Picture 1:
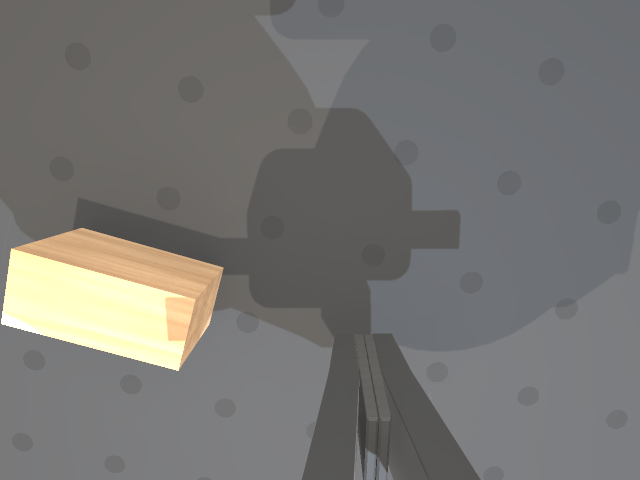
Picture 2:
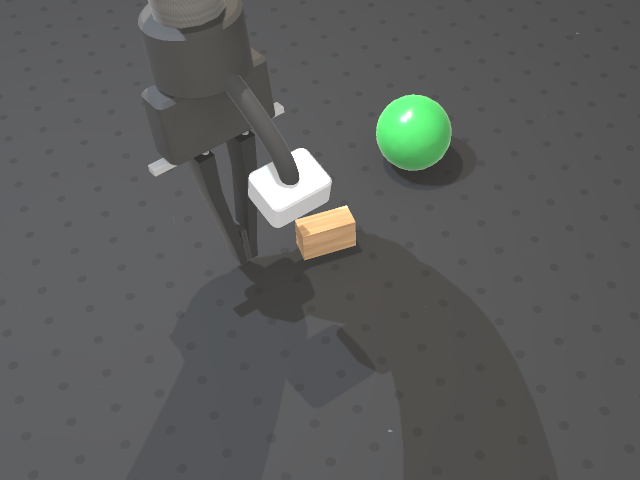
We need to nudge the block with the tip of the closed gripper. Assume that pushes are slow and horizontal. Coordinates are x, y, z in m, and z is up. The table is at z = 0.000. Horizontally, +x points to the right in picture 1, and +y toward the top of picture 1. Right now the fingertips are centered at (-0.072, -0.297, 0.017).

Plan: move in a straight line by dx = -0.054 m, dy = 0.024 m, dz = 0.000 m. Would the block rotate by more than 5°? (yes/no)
yes

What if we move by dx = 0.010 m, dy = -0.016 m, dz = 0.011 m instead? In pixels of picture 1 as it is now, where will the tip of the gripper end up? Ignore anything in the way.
(403, 440)
